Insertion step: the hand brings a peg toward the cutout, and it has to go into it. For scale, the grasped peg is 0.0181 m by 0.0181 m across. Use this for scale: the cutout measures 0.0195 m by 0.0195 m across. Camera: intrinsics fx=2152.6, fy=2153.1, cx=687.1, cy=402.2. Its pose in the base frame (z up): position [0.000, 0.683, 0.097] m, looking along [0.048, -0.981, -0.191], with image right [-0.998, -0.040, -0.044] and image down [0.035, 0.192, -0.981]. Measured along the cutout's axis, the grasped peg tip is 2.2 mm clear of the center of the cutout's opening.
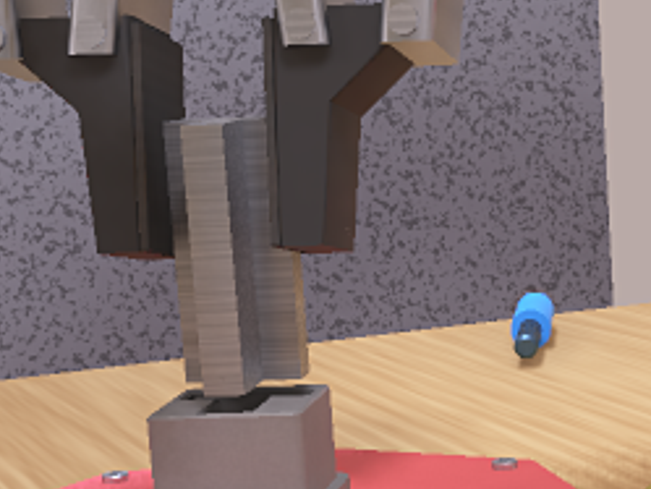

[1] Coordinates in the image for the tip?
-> [238, 384]
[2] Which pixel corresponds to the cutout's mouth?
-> [240, 399]
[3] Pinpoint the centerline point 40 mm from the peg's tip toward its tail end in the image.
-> [216, 123]
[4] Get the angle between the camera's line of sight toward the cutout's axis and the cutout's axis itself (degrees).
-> 80°
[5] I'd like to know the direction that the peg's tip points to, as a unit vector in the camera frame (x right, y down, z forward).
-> [0.04, 0.98, 0.19]
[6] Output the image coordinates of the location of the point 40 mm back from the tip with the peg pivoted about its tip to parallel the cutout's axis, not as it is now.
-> [216, 123]
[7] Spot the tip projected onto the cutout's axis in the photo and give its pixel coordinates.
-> [239, 385]
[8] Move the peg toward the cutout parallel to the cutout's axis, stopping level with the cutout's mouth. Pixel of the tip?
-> [240, 399]
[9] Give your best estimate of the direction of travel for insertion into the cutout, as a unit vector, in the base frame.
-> [0.00, 0.00, -1.00]
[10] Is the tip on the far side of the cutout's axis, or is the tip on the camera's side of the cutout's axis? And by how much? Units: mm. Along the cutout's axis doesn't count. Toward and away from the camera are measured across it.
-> Hard to tell from this view: probably between 3.0 mm to the camera's side and 7.0 mm to the far side. I'd look again from closer, or from another side.
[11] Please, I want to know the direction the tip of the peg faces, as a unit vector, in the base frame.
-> [0.00, 0.00, -1.00]
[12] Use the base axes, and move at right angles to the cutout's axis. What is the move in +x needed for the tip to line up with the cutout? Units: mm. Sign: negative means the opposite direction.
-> -0.3
